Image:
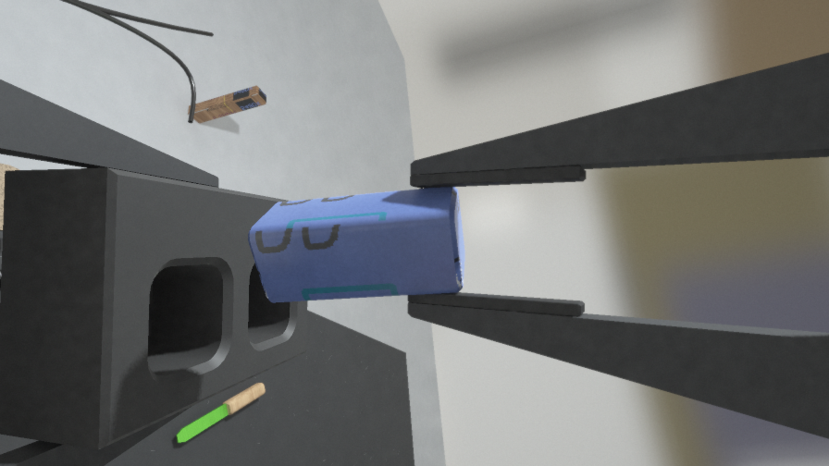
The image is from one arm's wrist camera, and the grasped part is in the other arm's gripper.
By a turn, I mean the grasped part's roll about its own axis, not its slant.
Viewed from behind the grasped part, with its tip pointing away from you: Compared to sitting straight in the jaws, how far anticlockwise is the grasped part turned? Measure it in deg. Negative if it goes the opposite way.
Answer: 27

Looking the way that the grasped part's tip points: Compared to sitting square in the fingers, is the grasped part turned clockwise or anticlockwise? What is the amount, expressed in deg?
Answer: 27° anticlockwise
